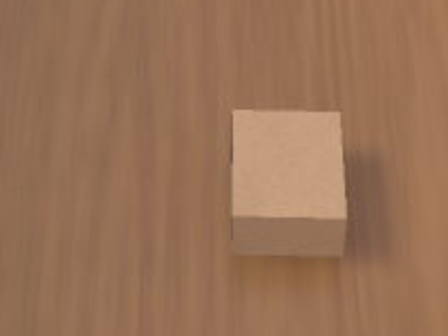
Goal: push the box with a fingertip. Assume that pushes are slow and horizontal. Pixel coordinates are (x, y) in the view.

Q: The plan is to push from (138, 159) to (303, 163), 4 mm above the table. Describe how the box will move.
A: It slides, and turns clockwise by about 55° (seen from above).
